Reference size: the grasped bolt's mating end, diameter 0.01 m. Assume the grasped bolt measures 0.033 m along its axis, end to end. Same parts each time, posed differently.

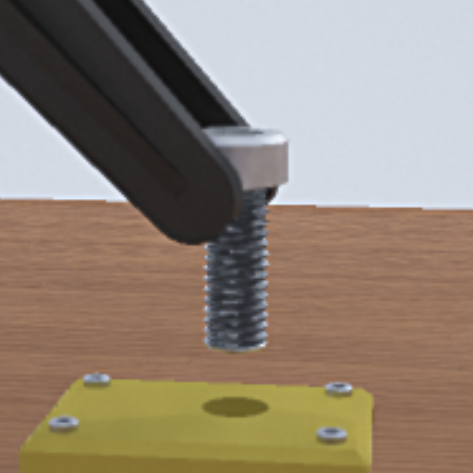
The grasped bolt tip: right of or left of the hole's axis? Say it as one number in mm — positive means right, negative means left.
0
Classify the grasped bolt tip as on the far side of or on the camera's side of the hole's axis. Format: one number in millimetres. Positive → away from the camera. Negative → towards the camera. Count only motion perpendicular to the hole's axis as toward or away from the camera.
0
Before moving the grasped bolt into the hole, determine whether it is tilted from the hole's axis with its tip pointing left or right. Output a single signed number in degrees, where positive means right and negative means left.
0
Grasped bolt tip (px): (235, 345)
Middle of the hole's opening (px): (235, 406)

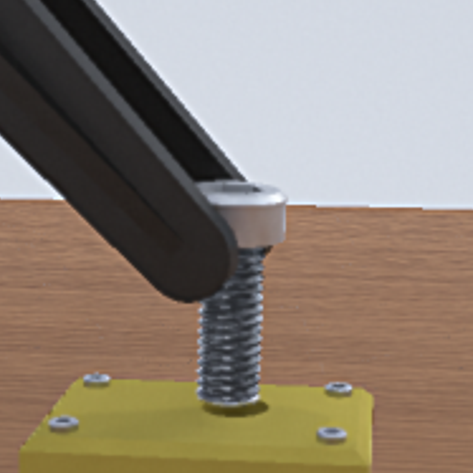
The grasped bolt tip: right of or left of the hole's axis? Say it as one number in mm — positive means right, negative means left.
-1
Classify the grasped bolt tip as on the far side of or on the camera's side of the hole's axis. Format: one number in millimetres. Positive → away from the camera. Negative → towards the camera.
-1
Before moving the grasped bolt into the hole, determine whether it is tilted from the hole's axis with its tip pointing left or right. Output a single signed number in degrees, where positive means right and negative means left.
-2
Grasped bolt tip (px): (227, 397)
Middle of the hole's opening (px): (235, 406)

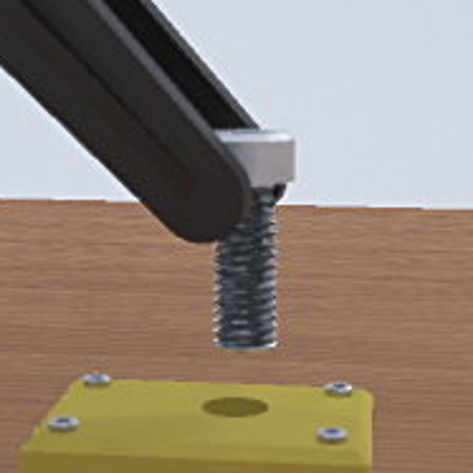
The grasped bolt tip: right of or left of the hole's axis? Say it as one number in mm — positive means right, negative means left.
2
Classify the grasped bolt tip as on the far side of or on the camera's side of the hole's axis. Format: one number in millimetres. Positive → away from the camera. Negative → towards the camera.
0
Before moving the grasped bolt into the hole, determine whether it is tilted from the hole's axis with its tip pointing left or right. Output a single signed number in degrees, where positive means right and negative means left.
1
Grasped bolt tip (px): (245, 346)
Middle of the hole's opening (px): (235, 406)

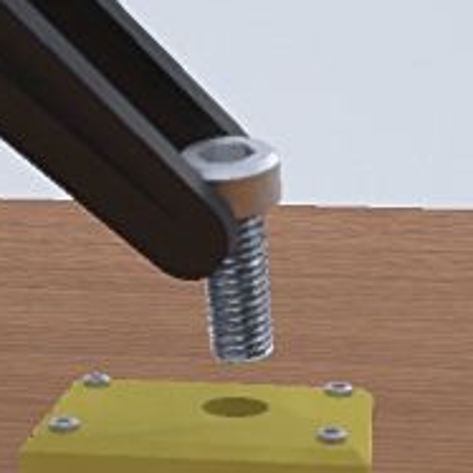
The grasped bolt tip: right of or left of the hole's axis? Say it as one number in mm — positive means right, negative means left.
1
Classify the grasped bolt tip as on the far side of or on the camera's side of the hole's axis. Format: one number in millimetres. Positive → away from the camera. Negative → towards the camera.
3
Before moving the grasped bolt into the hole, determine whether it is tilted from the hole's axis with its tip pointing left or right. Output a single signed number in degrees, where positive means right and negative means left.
4
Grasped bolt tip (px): (242, 350)
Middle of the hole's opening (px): (235, 406)

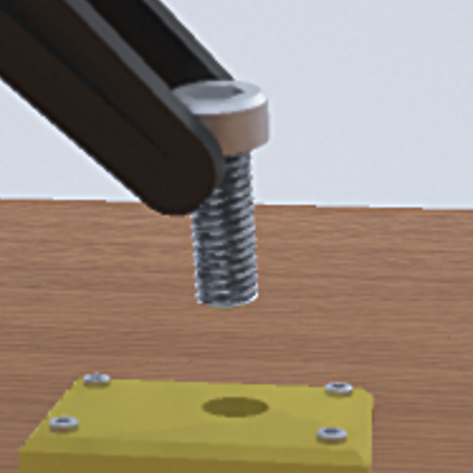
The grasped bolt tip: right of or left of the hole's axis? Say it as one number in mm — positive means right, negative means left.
-1
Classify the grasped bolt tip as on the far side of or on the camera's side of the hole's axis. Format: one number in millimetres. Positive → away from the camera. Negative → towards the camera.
4
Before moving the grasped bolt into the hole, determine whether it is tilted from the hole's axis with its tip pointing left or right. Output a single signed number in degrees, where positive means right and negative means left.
3
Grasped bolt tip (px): (227, 298)
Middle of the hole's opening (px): (235, 406)

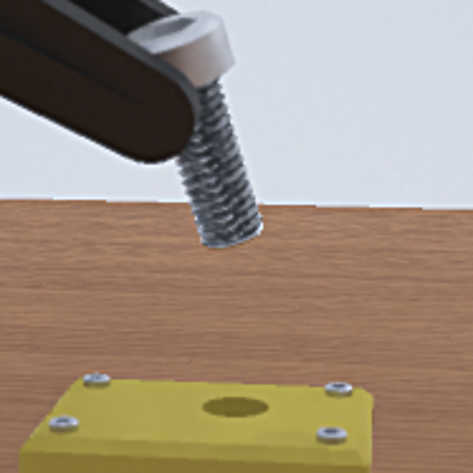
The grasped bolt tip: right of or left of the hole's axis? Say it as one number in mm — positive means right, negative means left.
0
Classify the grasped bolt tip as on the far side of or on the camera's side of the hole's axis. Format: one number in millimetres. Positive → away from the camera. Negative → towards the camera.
-1
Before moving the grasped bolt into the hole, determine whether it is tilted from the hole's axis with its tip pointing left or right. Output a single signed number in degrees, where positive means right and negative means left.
17
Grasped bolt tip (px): (233, 236)
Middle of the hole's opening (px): (235, 406)
